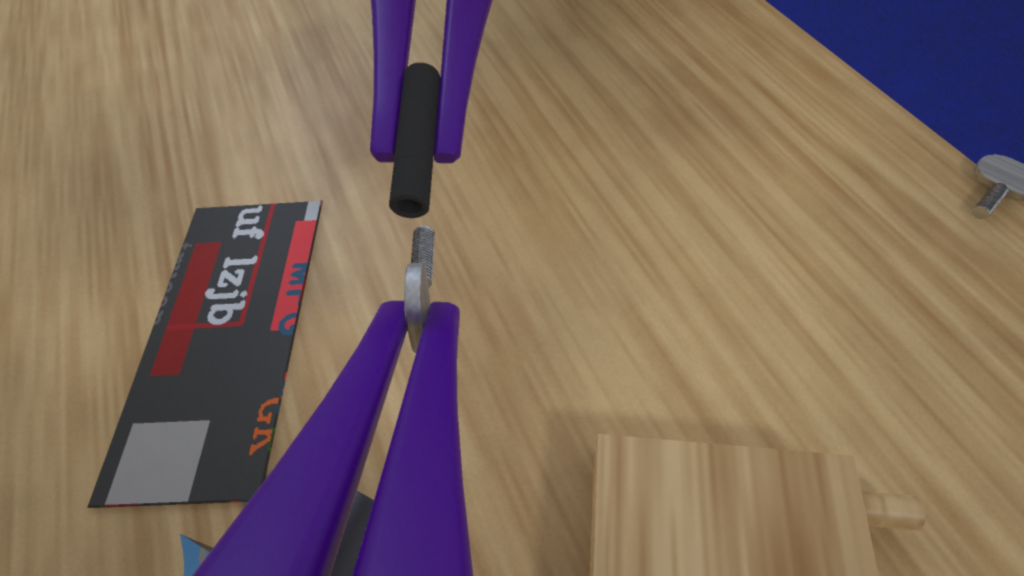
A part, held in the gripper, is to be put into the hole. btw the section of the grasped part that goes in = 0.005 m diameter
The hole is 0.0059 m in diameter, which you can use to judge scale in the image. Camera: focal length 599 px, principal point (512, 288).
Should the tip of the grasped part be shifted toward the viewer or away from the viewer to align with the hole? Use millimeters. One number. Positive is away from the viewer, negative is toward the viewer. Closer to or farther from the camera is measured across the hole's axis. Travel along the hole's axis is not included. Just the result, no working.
+0.9
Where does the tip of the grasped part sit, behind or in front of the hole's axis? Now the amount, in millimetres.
in front, 0.9 mm
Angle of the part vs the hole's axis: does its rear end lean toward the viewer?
yes
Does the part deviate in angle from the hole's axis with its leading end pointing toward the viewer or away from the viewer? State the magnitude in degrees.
away, 13 degrees
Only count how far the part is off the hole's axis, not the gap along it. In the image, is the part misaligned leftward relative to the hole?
No
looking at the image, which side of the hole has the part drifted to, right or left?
right
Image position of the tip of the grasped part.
(424, 233)
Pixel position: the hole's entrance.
(409, 208)
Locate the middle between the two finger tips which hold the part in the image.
(421, 309)
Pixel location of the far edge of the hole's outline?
(408, 215)
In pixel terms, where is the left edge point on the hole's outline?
(396, 206)
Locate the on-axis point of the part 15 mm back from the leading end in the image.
(420, 284)
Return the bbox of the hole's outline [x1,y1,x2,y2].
[396, 200, 421, 215]
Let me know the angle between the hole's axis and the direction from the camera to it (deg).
56 degrees
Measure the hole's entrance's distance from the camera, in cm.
14.1 cm
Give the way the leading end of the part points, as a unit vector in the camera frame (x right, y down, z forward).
[-0.04, -0.77, 0.64]
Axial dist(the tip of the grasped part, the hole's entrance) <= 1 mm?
no
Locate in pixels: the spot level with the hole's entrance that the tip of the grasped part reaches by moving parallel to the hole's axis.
(426, 207)
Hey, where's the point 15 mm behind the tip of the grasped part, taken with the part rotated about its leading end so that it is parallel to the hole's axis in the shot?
(419, 292)
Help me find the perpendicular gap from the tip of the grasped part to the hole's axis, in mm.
4.0 mm
